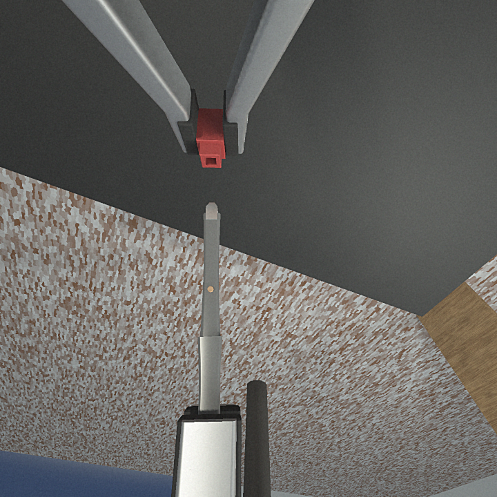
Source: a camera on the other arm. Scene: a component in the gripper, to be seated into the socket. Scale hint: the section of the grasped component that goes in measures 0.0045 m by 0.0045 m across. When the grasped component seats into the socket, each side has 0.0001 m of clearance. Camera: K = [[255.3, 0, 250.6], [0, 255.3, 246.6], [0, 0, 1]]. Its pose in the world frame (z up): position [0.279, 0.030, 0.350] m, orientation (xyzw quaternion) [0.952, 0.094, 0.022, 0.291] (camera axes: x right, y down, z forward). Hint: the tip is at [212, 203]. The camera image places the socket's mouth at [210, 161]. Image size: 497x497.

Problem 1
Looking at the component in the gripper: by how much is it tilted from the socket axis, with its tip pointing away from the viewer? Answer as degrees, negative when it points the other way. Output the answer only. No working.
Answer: 1

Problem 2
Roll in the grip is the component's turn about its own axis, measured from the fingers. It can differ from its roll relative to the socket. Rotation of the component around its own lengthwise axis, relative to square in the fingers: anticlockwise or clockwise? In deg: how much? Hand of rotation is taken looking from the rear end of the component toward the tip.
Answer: Hard to tell from this view: somewhere between 19° clockwise and 15° anticlockwise. I'd look again from closer, or from another side.

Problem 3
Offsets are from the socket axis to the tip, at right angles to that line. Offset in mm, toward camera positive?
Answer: -2 mm

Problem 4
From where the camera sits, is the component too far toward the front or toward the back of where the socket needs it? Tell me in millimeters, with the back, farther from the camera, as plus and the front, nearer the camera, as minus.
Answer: +2 mm

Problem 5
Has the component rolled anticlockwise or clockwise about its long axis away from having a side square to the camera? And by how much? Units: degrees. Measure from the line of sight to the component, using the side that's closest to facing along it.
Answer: Hard to tell from this view: probably between 5° clockwise and 30° anticlockwise. I'd look again from closer, or from another side.

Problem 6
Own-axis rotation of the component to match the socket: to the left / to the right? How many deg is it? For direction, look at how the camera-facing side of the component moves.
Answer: Unclear from this view: somewhere between 10° left and 24° right. I'd look again from closer, or from another side.

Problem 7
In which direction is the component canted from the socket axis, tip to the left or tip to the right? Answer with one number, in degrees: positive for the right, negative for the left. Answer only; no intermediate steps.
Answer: -2

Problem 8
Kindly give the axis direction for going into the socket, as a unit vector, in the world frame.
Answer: [-0.13, 0.57, -0.81]

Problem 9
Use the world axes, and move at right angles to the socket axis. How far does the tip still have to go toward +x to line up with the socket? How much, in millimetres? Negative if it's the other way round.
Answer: -2

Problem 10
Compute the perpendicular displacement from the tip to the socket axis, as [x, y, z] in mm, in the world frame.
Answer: [-1.6, 1.3, 1.2]
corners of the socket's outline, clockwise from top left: [204, 157], [215, 158], [216, 165], [205, 165]
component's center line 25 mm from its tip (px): [211, 262]
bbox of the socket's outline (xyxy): [204, 157, 216, 165]
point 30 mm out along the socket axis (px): [206, 225]
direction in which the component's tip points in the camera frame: [-0.04, -0.94, 0.35]

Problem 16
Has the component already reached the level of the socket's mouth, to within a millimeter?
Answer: no
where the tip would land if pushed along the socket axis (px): [214, 164]
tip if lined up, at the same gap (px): [208, 201]
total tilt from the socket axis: 2°
